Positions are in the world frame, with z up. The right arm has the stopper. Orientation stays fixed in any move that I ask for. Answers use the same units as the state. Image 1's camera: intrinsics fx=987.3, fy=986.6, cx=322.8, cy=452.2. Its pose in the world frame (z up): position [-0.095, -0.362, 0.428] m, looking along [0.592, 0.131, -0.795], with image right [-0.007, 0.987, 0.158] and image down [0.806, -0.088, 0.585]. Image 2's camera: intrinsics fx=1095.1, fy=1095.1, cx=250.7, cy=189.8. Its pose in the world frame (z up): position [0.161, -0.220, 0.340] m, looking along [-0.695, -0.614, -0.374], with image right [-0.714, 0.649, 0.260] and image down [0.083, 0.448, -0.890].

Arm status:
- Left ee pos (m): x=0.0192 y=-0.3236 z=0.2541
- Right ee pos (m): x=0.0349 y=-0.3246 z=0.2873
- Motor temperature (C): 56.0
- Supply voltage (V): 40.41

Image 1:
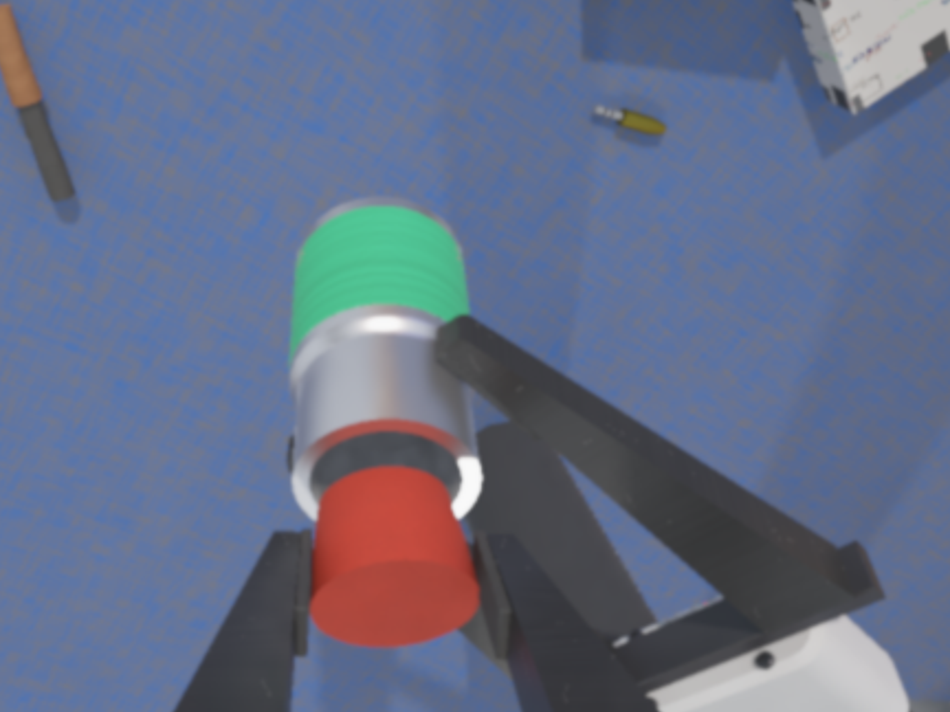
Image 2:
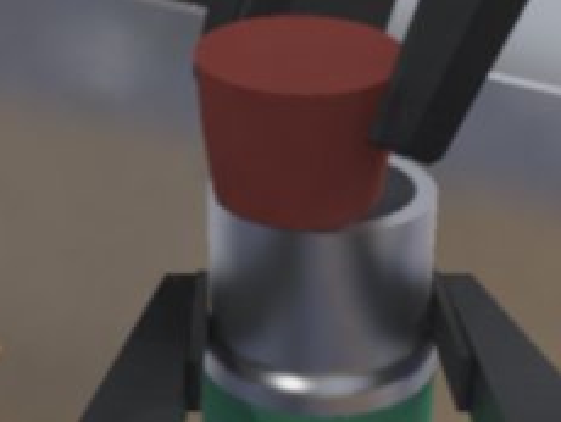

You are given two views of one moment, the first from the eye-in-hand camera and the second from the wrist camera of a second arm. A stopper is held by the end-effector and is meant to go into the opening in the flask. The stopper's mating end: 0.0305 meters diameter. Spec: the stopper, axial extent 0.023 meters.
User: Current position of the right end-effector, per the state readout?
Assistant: x=0.0349 y=-0.3246 z=0.2873
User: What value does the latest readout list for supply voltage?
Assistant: 40.41 V
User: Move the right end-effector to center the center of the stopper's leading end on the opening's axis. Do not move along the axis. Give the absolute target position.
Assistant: x=0.0292 y=-0.3246 z=0.2885
